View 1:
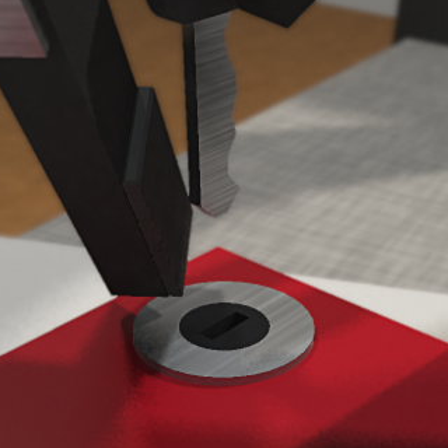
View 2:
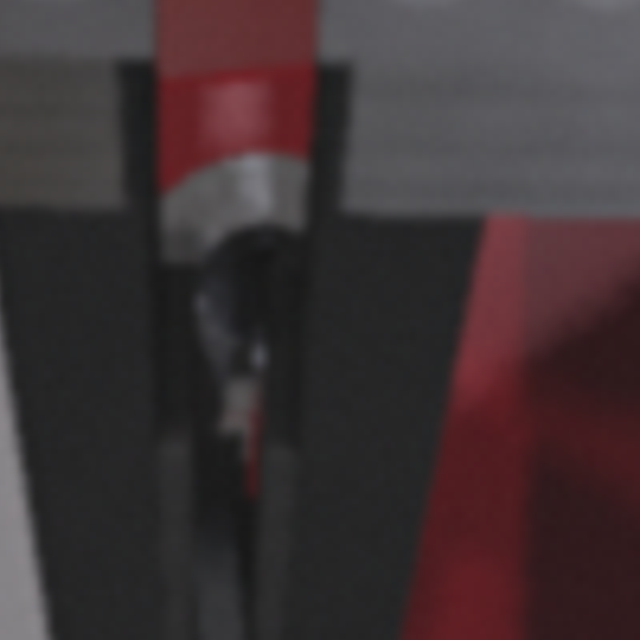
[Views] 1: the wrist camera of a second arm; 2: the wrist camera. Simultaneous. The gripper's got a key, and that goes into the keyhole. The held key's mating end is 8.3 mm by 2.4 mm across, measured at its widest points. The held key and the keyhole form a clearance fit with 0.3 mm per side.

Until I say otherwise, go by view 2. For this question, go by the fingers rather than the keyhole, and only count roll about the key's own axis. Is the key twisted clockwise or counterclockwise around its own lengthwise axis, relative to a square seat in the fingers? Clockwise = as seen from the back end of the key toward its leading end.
counterclockwise

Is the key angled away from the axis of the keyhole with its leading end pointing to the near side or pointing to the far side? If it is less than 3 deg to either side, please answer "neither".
neither

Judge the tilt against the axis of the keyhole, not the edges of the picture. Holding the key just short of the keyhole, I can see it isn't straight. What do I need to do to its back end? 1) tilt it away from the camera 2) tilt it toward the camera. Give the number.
2

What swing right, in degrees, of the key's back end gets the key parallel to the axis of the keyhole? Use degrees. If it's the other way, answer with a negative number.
0

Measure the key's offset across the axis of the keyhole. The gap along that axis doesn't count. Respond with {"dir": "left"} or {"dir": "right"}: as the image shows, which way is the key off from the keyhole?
{"dir": "left"}

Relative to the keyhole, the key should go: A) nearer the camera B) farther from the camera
A

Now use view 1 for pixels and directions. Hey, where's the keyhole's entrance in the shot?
[224, 325]

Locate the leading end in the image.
[215, 212]

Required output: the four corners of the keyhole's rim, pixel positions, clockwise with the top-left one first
[198, 333], [236, 311], [250, 318], [212, 340]

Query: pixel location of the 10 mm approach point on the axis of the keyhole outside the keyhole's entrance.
[224, 270]

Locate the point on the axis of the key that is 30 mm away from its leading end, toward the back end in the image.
[209, 13]

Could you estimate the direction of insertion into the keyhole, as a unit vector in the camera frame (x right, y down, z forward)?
[-0.07, 0.88, 0.48]

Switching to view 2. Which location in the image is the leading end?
[248, 366]

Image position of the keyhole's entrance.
[264, 286]

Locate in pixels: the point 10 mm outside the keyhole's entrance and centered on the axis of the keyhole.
[260, 320]

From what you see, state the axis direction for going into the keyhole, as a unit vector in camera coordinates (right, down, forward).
[0.07, -0.49, 0.87]

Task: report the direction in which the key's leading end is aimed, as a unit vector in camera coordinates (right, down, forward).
[0.06, -0.53, 0.85]

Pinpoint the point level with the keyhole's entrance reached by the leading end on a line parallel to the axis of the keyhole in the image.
[256, 295]

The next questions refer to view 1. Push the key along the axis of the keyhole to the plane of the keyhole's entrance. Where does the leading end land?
[215, 326]
